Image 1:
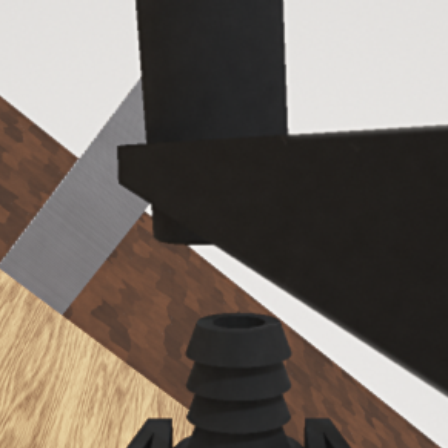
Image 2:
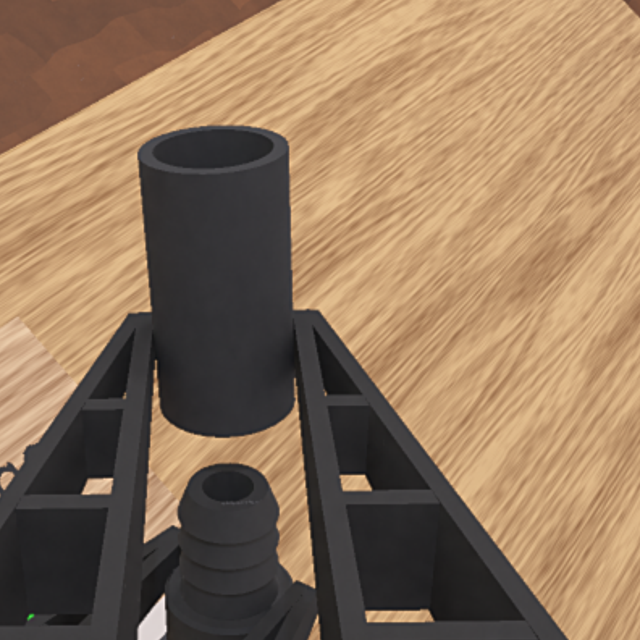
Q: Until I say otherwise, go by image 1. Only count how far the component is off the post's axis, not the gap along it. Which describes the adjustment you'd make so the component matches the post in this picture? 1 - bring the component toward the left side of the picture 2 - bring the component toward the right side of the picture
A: 2
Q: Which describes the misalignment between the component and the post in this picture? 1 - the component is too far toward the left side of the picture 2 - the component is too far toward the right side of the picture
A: 1
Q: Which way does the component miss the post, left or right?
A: left
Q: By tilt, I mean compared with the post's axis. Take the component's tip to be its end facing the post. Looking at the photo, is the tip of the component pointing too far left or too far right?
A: It's pointing too far right.
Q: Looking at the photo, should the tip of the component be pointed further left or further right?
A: It should be pointed further left.
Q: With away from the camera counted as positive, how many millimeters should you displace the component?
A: -3.0 mm
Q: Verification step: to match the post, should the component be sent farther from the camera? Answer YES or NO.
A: NO
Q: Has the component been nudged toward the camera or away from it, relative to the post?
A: Away from it
